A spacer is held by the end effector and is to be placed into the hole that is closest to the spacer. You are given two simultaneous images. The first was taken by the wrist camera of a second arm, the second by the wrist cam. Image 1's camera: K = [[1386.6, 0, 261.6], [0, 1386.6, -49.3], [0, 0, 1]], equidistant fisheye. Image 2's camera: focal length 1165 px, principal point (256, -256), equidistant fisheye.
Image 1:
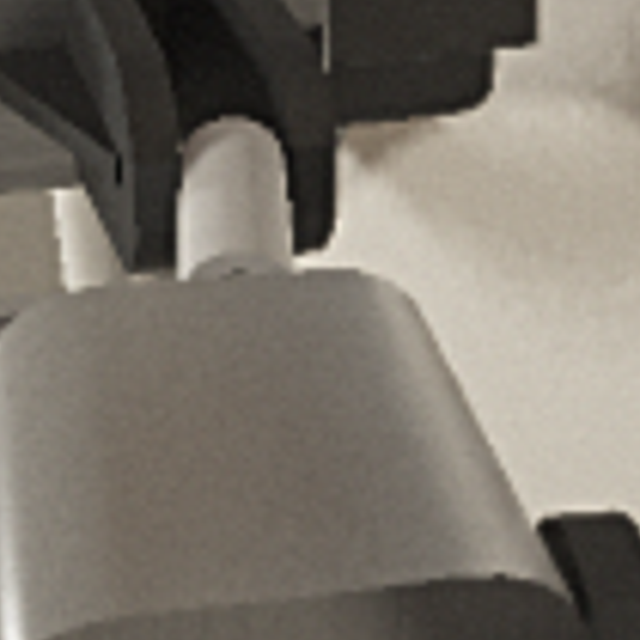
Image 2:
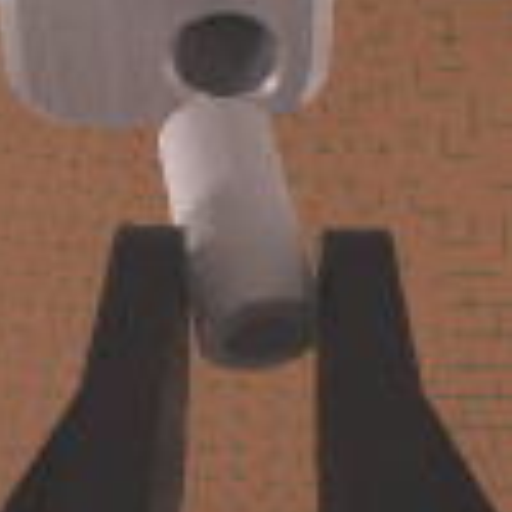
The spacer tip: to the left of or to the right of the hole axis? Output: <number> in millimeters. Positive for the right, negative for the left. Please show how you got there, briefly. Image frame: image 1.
Tip at (238, 300), hole at (285, 373)
Gap along the axis ≈ 12.5 mm
Pushed straight in, it lands at (263, 381)
Its miss has a component of 23.3 px to the left
Scale that way ≈ 13.07 px/mm
Offset = 23.3 / 13.07 = 1.8 mm
Final answer: -1.8
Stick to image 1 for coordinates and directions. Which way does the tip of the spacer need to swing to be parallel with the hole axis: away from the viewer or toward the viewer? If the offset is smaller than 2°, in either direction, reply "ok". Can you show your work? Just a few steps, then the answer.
Tip at (238, 300)
20 mm back along its center line: (232, 175)
If it were straight, that would be at (207, 195)
The difference has a component of 13.8 px toward the viewer
At about 9.14 px/mm, that's 13.8 / 9.14 = 1.5 mm
Its tail end leans asin(1.5 / 20) = 4° that way, so its tip points away from the viewer
Final answer: Toward
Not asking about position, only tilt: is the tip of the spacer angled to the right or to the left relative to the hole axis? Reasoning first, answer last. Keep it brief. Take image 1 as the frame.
Tip at (238, 300)
20 mm back along its center line: (232, 175)
If it were straight, that would be at (207, 195)
The difference has a component of 29.5 px to the right
At about 10.31 px/mm, that's 29.5 / 10.31 = 2.9 mm
Its tail end leans asin(2.9 / 20) = 8° that way, so its tip points to the left
Final answer: Left
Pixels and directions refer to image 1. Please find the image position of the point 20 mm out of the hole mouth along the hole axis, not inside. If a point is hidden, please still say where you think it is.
(244, 250)
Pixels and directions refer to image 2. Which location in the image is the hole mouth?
(225, 61)
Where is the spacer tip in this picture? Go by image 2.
(214, 137)
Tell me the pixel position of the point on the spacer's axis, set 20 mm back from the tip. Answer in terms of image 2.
(257, 312)
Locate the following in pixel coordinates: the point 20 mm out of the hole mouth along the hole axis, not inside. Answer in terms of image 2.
(238, 196)
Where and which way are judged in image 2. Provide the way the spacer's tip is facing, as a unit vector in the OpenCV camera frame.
[-0.19, -0.45, 0.87]
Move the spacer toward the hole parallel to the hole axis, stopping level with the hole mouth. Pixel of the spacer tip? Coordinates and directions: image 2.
(208, 57)
